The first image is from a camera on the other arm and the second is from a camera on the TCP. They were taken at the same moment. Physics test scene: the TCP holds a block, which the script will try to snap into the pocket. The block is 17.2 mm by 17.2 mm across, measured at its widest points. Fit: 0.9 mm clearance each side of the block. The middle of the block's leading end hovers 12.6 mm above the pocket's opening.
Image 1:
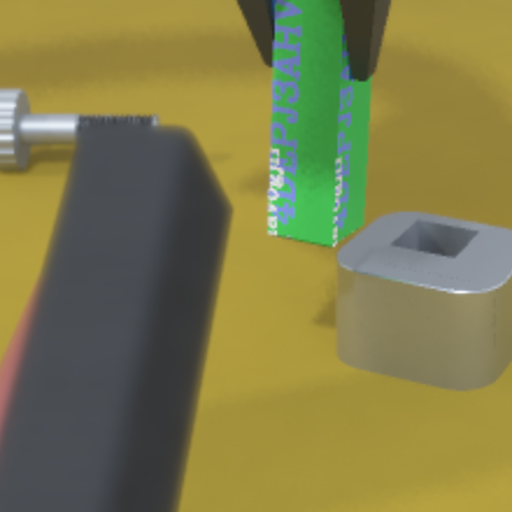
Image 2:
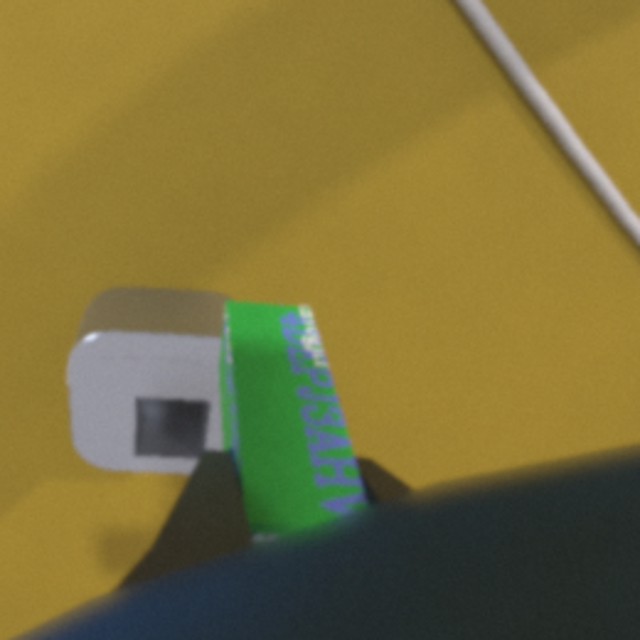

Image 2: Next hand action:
Tilt the block's tail end 4° towards the camera, pivoting on its tip. Shift the block 22.8 mm left and 31.8 mm away from the camera. Then guide it straight in.
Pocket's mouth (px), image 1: x=435, y=238
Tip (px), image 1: x=316, y=232
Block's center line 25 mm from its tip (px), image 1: x=320, y=135
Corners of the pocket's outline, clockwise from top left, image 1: x=389, y=245, x=418, y=219, x=480, y=231, x=454, y=258
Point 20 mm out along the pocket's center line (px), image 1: x=438, y=170
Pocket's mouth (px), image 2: x=171, y=429
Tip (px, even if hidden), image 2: x=262, y=336
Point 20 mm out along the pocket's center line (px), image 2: x=170, y=479
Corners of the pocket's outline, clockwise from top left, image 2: x=135, y=396, x=211, y=400, x=204, y=459, x=134, y=455
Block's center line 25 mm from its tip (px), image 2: x=274, y=408
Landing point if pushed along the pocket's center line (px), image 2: x=256, y=311
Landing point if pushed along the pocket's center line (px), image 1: x=316, y=278
